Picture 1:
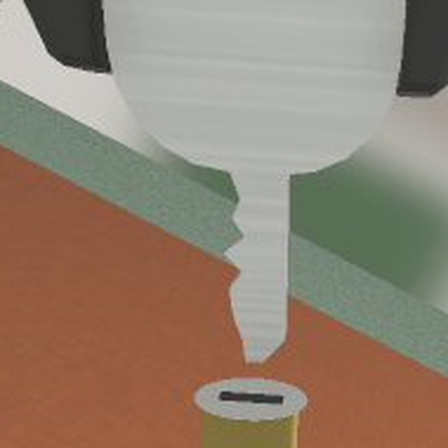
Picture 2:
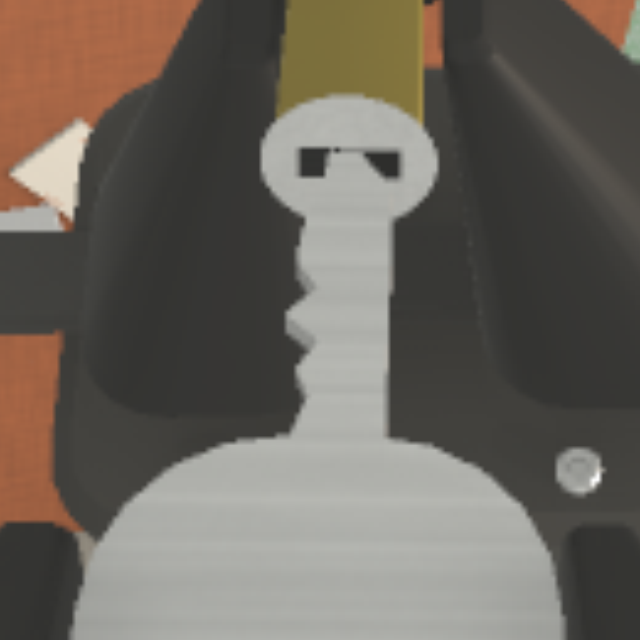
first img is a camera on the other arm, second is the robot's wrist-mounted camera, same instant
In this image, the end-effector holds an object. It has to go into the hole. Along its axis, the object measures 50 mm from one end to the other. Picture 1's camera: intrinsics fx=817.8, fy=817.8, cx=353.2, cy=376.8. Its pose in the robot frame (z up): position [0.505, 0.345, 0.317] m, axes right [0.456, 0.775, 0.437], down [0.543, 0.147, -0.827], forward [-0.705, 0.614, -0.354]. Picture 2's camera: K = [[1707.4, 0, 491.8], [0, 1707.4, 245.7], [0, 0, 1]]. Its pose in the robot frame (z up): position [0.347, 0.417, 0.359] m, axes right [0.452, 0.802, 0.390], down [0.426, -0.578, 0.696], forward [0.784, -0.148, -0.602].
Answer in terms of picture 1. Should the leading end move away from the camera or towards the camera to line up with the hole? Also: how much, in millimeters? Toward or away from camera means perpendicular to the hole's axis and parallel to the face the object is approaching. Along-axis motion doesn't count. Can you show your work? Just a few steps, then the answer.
Picture 1: leading end at (255, 357), hole at (251, 398)
Picture 2: leading end at (344, 161), hole at (349, 163)
Let g be the gap along the axis, d the offset away from picture 1's camera, and s the offset to the right in picture 1
s ≈ 0.4 mm
In picture 1 it looks 4.7 mm out along the axis: 0.93 g + 0.37 d = 4.7
In picture 2 it looks -0.1 mm out along the axis: 0.68 g - 0.72 d - 0.13 s = -0.1
Solving: g = 3.7 mm, d = 3.5 mm
=> towards, 3.5 mm

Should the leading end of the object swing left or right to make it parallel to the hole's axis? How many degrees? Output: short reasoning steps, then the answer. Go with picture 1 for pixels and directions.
Leading end at (255, 357)
30 mm back along its center line: (255, 87)
If it were straight, that would be at (264, 82)
The difference has a component of 8.1 px left
At about 10.07 px/mm, that's 8.1 / 10.07 = 0.8 mm
Its back end leans asin(0.8 / 30) = 2° that way, so its leading end points right
=> left, 2°

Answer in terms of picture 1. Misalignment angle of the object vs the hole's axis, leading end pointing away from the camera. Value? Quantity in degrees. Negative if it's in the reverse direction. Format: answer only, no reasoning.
10
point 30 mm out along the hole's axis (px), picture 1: (259, 121)
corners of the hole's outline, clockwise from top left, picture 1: (221, 391), (284, 395), (282, 405), (216, 400)
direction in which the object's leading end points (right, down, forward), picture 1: [-0.06, 0.86, 0.50]
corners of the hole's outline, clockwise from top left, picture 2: (297, 147), (400, 149), (400, 178), (298, 177)
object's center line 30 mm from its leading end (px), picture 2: (324, 569)
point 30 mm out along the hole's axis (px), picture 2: (329, 507)
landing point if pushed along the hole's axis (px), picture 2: (347, 126)
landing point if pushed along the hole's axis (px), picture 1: (254, 386)

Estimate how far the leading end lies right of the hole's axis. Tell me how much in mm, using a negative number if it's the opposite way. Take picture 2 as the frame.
-0.3

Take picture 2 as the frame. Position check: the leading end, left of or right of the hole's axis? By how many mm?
left, 0.3 mm
